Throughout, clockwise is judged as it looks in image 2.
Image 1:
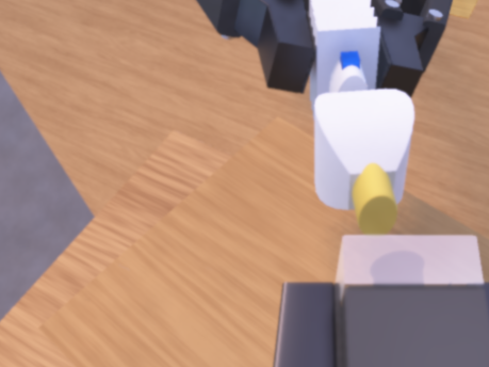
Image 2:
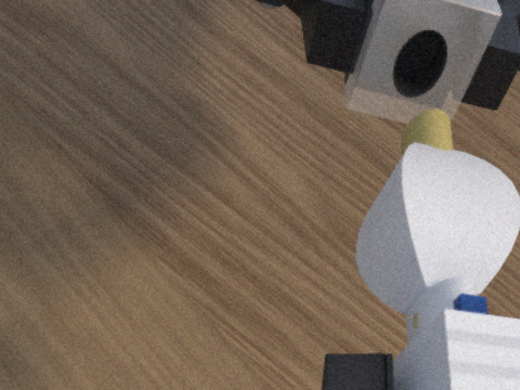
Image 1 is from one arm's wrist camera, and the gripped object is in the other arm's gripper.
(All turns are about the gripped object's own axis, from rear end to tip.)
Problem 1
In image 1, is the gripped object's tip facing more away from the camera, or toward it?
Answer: Toward
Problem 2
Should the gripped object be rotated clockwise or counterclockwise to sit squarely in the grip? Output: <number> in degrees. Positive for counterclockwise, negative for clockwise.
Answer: 17
